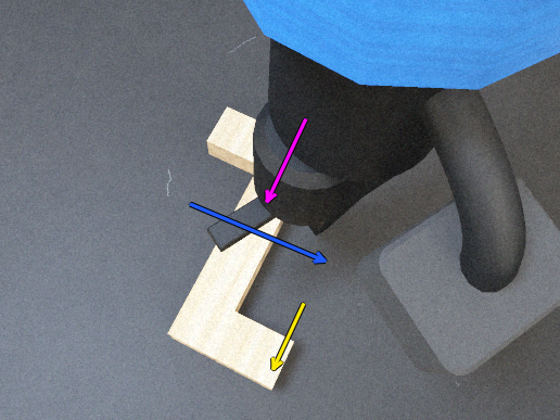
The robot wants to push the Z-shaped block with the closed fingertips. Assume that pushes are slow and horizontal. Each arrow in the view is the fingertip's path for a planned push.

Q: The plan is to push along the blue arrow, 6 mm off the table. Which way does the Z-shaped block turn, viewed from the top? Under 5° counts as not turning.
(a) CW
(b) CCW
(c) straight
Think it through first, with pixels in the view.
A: The push goes from (191, 204) to (324, 260).
In the view, it goes mostly right.
The center of mass is at (247, 239).
The push's line passes above the center of mass.
Pushing right, above the center of mass, turns it clockwise.
Answer: a
